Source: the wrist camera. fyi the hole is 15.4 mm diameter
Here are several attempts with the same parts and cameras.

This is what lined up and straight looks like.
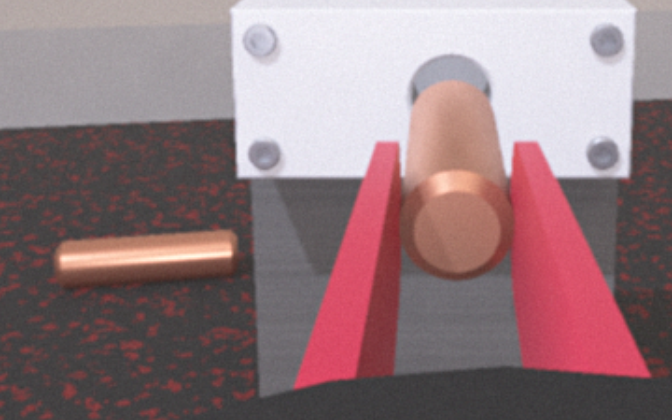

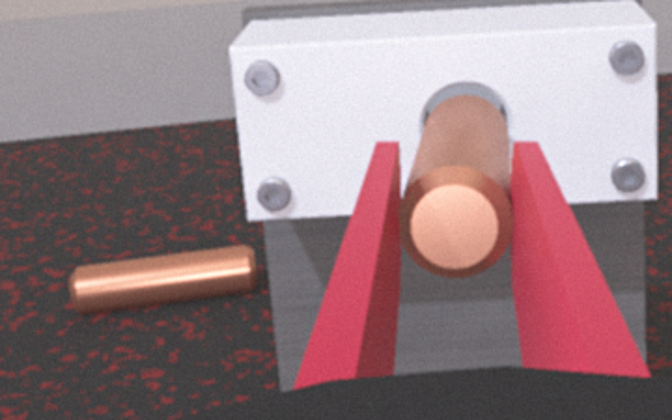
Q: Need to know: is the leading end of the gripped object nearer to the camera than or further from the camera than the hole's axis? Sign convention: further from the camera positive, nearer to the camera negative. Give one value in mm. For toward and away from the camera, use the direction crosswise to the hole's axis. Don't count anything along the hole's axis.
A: -0.1

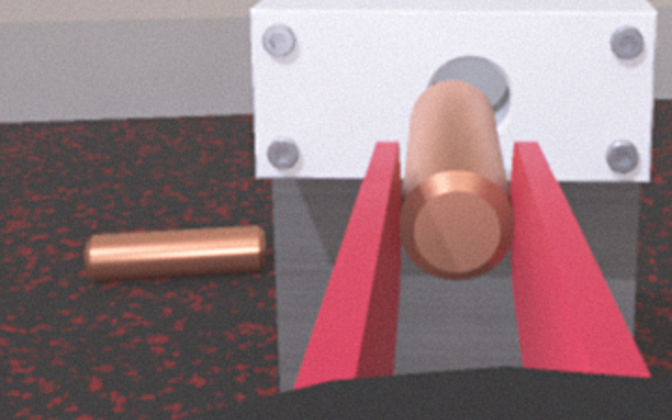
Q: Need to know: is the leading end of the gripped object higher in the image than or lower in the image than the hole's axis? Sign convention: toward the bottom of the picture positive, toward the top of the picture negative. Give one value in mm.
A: -0.2

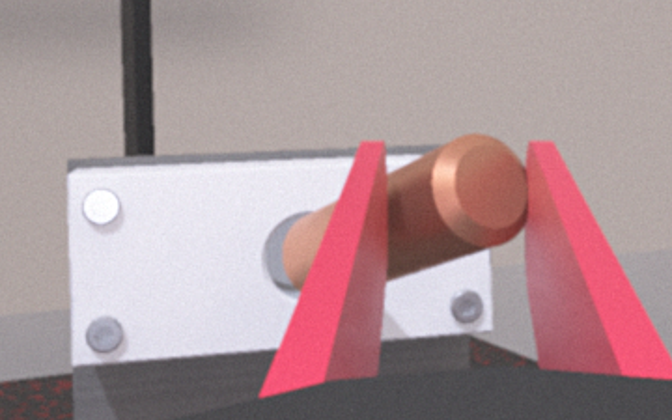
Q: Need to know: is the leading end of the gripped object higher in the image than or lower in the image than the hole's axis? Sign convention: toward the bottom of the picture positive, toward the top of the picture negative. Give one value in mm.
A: -1.7
